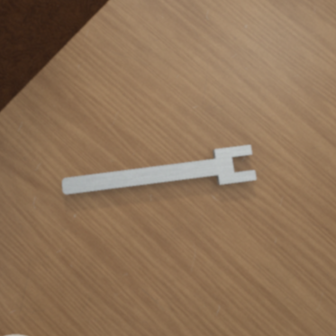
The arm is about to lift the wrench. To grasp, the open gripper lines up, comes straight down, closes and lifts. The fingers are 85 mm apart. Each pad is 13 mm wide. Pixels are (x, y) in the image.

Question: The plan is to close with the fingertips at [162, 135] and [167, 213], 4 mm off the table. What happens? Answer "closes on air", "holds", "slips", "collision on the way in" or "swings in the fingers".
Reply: holds
